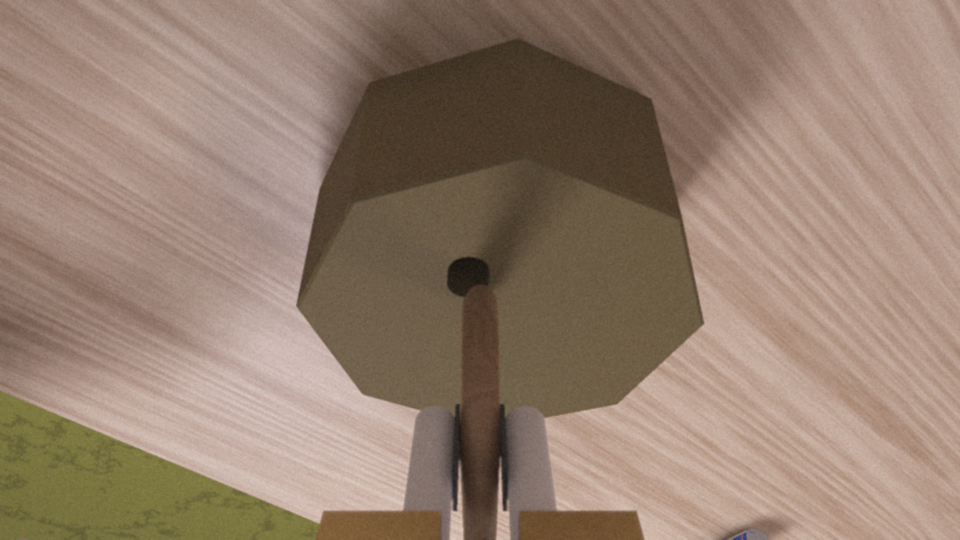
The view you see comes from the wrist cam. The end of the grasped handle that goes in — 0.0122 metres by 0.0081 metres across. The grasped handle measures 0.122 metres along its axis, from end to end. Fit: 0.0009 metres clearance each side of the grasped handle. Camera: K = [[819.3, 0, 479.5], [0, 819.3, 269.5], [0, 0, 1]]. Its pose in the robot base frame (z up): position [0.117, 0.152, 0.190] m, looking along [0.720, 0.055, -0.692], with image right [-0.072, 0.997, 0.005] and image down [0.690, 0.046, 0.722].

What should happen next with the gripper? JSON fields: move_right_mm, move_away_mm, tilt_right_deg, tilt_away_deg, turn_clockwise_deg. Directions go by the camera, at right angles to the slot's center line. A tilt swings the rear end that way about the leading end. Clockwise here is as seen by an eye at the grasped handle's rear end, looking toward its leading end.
{"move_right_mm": -2.8, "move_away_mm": -4.0, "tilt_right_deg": 0, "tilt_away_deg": -1, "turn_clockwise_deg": 0}
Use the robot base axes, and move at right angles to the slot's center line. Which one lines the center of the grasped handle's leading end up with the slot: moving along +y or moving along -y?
-y
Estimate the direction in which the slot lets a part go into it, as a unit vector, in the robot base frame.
[0.00, 0.00, -1.00]
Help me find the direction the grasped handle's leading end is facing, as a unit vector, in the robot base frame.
[-0.01, 0.00, -1.00]
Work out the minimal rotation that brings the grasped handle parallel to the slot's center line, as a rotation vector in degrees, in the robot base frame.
[0, -1, 0]
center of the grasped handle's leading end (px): [479, 294]
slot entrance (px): [468, 277]
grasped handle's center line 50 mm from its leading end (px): [479, 488]
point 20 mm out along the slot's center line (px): [467, 344]
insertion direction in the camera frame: [0.00, -0.72, 0.69]
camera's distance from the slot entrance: 19.2 cm
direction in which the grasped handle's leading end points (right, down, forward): [0.00, -0.73, 0.68]
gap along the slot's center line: 1.8 mm
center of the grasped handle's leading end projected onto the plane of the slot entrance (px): [479, 289]
